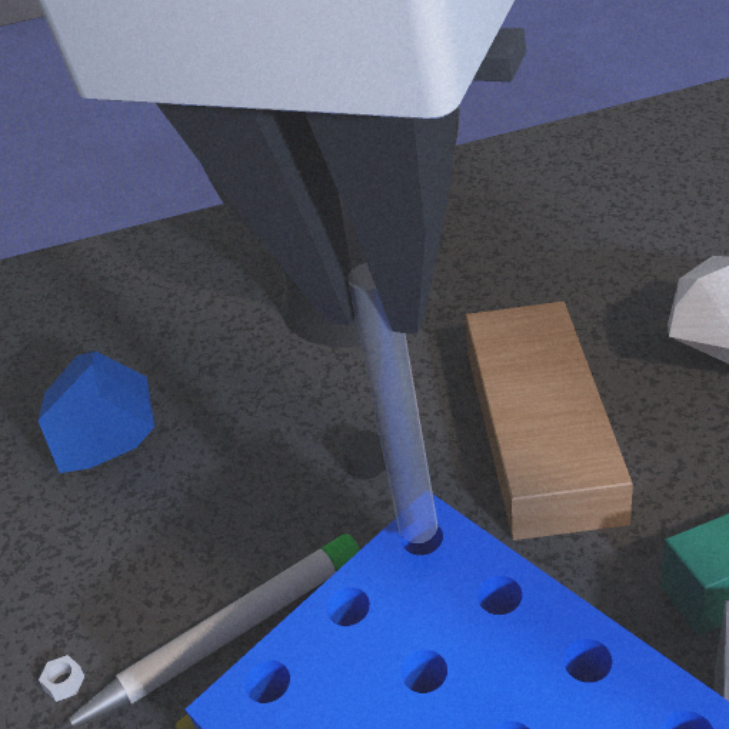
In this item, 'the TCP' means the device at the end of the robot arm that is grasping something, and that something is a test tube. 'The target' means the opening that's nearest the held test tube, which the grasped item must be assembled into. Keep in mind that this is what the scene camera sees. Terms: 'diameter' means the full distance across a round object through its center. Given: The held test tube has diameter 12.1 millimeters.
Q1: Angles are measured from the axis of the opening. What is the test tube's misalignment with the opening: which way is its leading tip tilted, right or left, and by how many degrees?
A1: Left, 2.1 degrees

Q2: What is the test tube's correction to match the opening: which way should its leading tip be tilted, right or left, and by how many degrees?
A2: Right, 2.1 degrees

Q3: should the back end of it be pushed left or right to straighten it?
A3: left

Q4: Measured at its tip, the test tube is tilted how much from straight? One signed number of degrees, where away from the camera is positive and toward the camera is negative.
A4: -4.5°

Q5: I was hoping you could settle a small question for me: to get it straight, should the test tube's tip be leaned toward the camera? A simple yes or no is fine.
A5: No

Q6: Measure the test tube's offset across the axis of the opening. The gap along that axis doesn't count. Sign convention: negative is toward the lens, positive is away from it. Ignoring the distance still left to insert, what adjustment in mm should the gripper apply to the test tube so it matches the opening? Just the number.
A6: 2

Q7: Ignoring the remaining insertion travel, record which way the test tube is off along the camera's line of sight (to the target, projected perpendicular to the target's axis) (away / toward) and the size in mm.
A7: Toward, 2 mm
